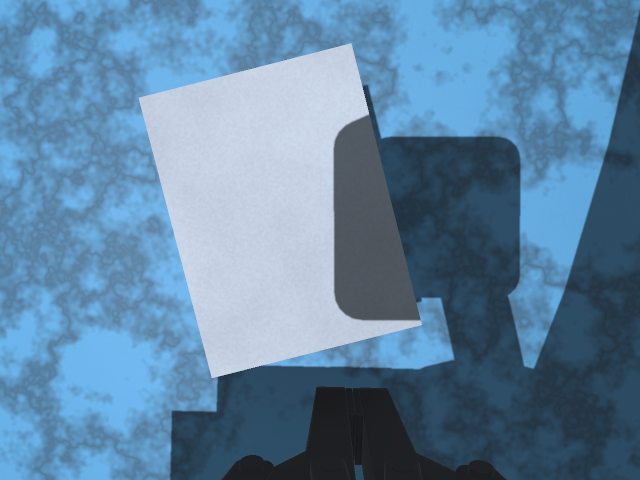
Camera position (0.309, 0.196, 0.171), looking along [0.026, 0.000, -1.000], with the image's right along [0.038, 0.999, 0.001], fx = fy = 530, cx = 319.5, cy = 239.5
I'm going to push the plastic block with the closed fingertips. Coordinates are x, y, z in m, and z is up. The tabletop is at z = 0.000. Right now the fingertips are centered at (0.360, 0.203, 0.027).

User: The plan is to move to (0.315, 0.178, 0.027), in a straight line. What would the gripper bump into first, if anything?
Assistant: The plastic block

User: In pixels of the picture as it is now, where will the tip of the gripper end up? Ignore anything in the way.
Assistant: (255, 251)

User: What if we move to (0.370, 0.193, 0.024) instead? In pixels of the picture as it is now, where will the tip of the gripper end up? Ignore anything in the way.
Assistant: (319, 446)

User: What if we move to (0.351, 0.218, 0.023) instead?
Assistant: (405, 374)
